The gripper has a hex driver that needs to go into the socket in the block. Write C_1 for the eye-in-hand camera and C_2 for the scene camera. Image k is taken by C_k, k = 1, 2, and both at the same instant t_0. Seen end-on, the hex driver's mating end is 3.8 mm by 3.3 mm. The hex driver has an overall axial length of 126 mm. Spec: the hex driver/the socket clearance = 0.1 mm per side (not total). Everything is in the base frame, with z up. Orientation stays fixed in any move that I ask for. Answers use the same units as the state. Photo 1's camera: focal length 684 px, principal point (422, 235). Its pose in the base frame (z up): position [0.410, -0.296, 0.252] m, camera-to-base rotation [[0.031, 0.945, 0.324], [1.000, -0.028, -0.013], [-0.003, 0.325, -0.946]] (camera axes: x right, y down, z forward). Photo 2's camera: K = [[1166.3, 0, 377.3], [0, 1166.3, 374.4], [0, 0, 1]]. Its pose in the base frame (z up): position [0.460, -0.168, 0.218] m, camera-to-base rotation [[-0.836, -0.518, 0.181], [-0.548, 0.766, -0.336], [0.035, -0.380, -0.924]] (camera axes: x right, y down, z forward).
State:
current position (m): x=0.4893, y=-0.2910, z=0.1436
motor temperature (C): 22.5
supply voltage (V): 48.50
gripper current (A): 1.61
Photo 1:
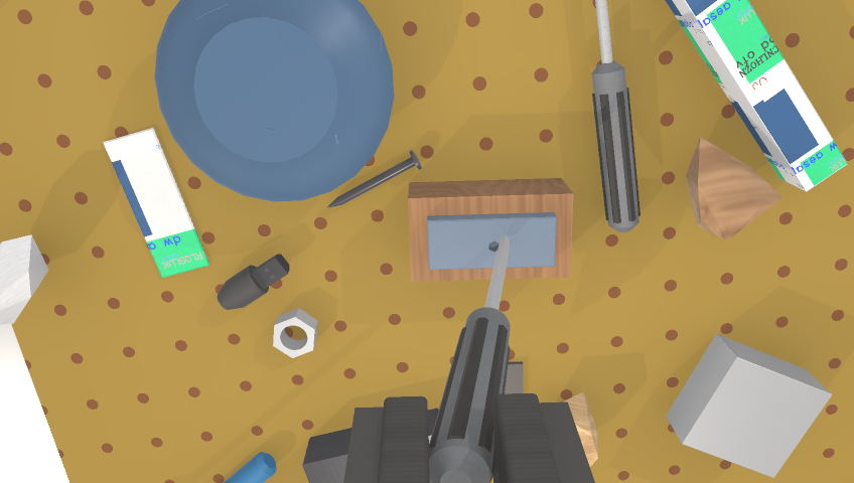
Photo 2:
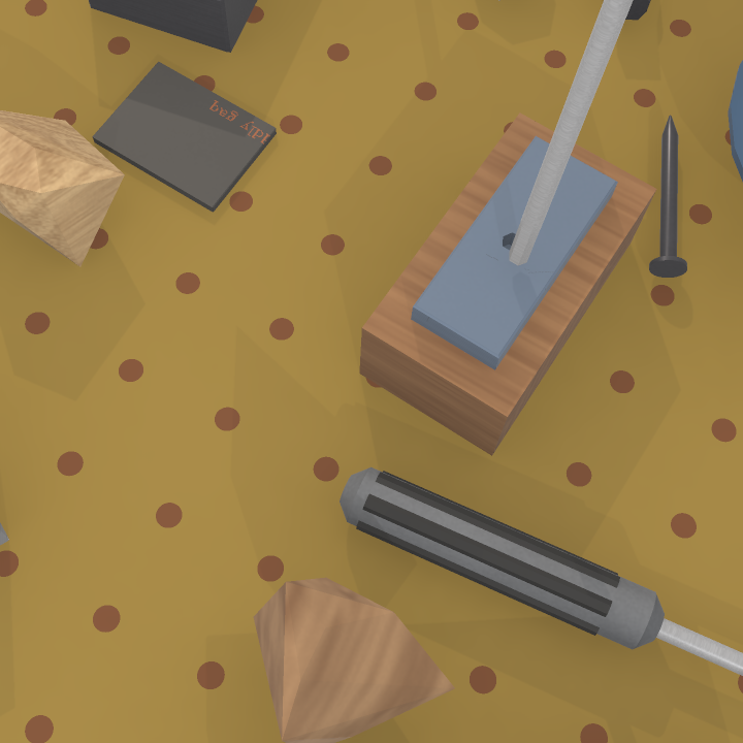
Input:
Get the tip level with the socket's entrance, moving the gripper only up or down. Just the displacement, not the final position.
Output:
x=0.0000, y=0.0000, z=-0.0023

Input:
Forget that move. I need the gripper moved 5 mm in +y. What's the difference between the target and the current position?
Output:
x=0.0000, y=0.0050, z=0.0000
